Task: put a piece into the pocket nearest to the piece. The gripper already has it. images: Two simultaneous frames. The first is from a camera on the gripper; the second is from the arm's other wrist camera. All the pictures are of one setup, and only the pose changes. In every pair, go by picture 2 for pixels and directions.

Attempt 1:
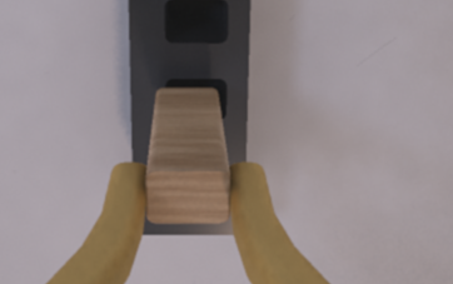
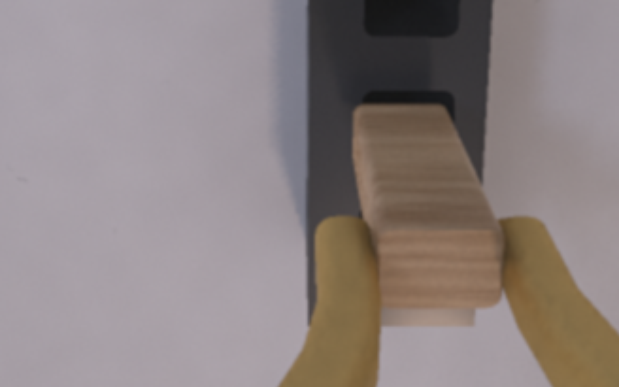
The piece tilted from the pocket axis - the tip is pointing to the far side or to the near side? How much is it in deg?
far side, 1.1 deg
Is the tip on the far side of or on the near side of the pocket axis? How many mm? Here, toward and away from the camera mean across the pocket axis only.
near side, 2.0 mm
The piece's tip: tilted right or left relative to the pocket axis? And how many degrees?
left, 0.7 deg
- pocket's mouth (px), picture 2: (407, 122)

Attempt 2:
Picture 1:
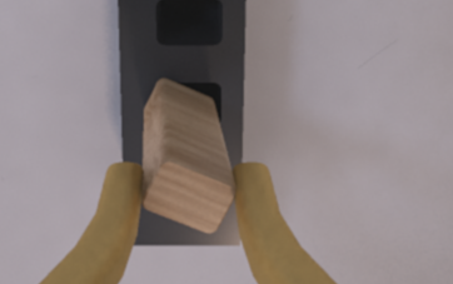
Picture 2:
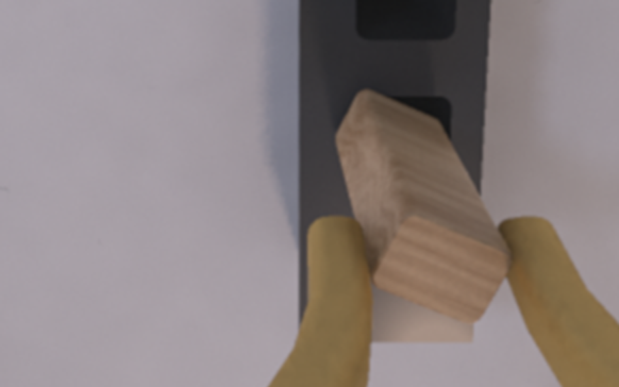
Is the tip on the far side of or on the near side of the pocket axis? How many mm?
near side, 0.8 mm
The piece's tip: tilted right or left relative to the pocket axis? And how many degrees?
left, 3.3 deg
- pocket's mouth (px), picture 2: (402, 129)
